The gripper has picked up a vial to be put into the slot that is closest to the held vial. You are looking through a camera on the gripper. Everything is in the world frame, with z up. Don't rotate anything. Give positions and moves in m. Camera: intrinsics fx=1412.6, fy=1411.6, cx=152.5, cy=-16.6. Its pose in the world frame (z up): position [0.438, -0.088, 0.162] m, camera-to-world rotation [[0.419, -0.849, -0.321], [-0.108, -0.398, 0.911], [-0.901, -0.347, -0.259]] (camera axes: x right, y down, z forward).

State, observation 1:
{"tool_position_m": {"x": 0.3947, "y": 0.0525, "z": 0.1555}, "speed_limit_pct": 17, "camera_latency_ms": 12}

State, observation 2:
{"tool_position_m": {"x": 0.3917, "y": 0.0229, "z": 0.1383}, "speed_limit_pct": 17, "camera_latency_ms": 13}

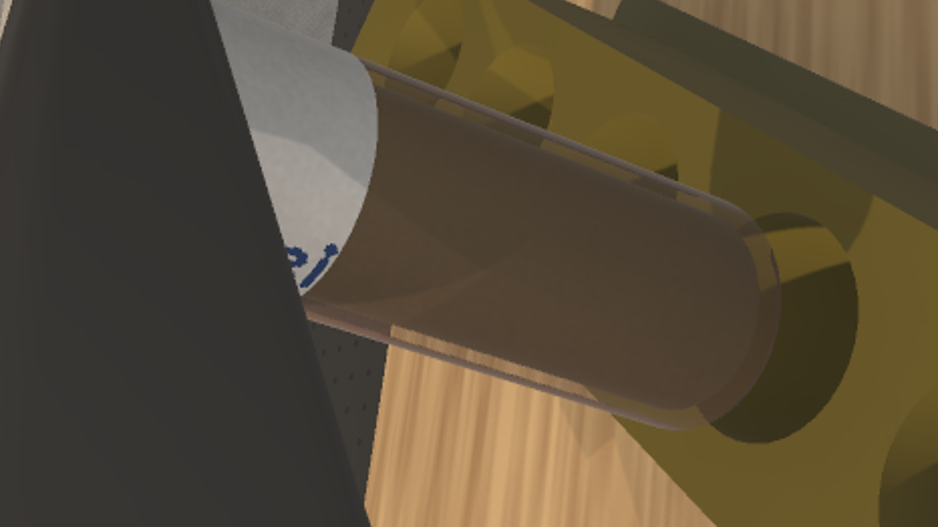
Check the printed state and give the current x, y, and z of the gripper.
{"x": 0.3917, "y": 0.0229, "z": 0.1383}
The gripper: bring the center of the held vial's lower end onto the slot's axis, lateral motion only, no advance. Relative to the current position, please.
{"x": 0.0005, "y": 0.0021, "z": 0.0000}
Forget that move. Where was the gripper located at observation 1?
{"x": 0.3947, "y": 0.0525, "z": 0.1555}
